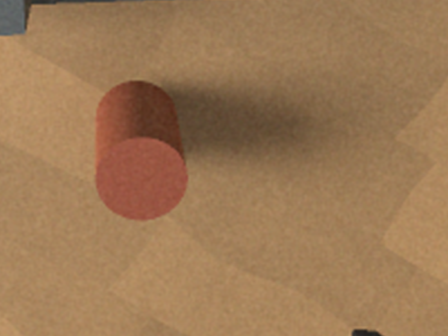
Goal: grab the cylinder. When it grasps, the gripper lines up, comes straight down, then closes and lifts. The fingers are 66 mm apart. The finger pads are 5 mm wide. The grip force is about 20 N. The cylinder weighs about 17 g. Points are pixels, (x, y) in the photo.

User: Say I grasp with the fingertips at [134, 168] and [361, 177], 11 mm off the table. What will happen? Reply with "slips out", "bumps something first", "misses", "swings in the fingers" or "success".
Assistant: bumps something first
